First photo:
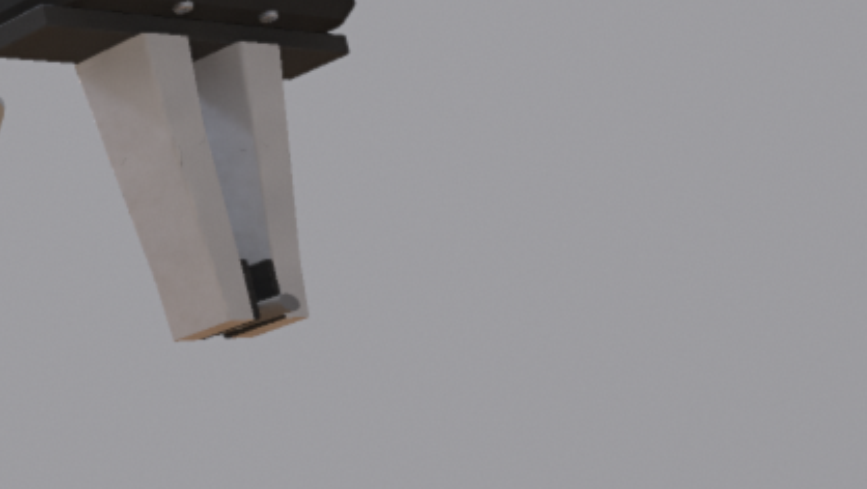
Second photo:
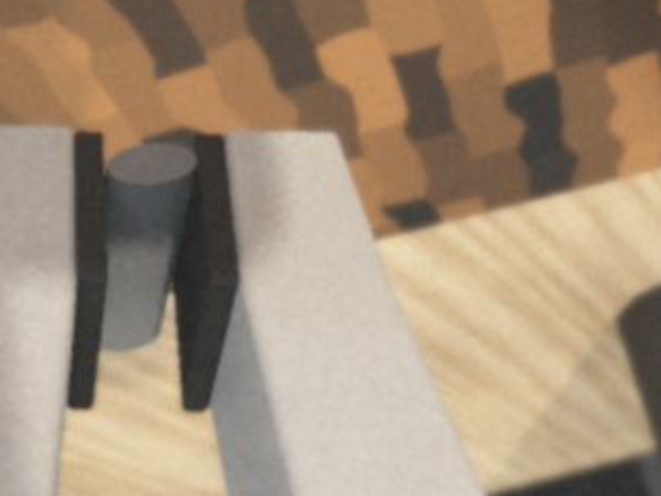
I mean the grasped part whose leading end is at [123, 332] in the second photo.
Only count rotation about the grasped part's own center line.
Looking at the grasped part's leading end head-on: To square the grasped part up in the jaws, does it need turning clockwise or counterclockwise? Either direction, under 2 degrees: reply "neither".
counterclockwise
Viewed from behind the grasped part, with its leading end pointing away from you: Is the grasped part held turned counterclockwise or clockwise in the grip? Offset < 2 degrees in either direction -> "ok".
counterclockwise
